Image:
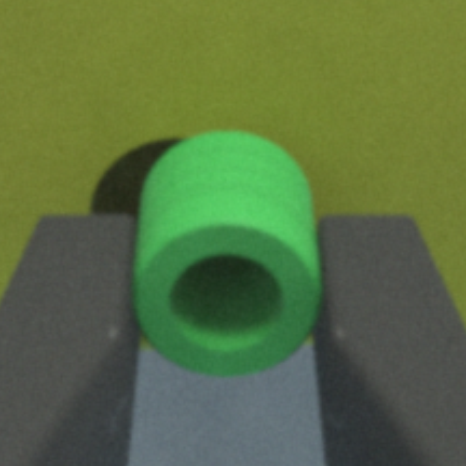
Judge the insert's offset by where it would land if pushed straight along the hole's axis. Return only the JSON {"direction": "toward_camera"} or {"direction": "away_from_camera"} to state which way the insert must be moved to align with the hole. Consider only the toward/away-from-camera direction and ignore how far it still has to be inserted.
{"direction": "away_from_camera"}

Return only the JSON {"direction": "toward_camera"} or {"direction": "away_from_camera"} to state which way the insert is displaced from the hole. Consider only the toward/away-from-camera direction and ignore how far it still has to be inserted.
{"direction": "toward_camera"}

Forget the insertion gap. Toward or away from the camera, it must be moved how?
Away from the camera

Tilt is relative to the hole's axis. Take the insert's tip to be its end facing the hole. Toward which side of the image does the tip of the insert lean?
Right

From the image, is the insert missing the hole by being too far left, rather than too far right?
No

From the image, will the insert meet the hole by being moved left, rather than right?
Yes

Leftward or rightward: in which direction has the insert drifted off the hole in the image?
Rightward
